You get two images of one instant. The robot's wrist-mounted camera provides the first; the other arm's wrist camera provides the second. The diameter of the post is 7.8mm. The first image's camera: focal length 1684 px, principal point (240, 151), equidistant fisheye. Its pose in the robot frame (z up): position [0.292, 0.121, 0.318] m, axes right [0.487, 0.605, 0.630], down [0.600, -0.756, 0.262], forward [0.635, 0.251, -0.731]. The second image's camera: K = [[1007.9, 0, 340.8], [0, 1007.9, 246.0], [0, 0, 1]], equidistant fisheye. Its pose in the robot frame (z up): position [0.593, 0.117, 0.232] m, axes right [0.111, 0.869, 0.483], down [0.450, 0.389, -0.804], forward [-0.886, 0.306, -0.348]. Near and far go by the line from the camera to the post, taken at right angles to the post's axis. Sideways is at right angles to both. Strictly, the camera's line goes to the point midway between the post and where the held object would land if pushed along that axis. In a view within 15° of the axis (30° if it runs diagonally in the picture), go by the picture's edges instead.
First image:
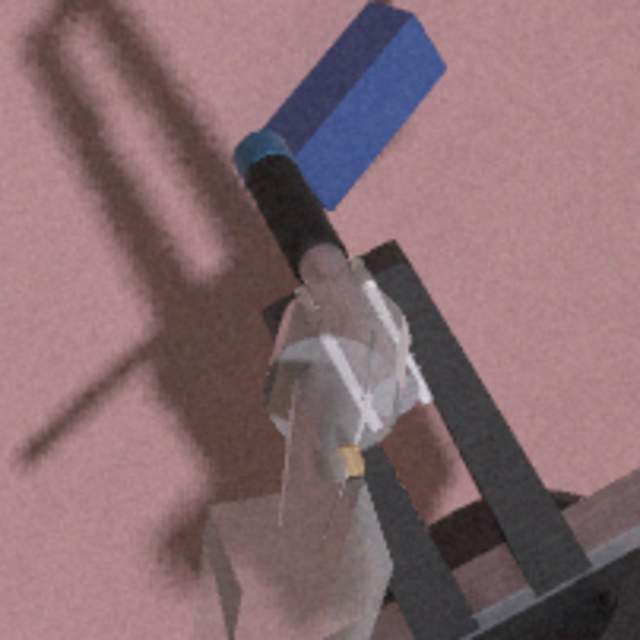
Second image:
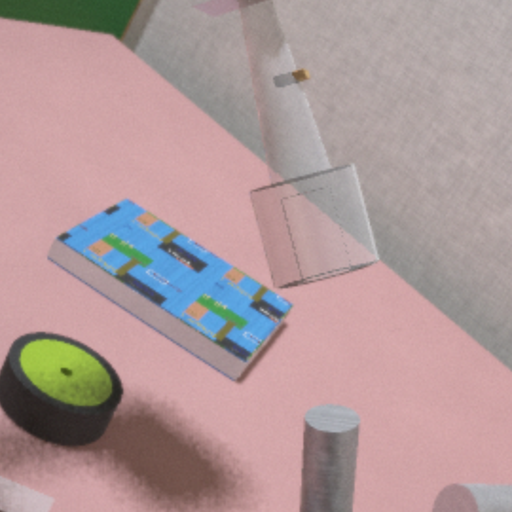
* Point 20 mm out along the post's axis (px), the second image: (341, 286)
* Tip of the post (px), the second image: (332, 417)
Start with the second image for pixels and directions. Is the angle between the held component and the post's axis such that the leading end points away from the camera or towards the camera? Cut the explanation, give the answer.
Towards
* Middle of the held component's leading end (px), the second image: (326, 275)
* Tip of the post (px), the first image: (395, 396)
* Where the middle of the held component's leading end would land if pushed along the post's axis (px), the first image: (319, 288)
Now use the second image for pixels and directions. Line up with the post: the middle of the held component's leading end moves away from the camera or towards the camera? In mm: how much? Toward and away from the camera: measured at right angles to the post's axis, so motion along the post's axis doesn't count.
25 mm towards
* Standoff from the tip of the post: 11 mm
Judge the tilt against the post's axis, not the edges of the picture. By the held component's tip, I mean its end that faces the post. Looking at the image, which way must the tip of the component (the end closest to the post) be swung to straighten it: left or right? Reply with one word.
left
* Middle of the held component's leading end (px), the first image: (345, 336)
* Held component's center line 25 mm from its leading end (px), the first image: (323, 435)
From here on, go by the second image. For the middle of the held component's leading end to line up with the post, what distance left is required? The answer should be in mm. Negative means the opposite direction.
-2
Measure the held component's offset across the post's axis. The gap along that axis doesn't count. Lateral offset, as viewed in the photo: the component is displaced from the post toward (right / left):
Left
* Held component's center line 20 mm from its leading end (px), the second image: (294, 152)
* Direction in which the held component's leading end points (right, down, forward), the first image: [0.16, -0.38, 0.91]
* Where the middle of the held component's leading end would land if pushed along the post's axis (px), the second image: (323, 339)
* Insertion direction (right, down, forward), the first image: [-0.27, -0.49, 0.83]
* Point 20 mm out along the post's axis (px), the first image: (443, 482)
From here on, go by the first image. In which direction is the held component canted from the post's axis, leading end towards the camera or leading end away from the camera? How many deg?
18° away
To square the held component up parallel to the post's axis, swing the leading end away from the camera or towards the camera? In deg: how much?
18° towards
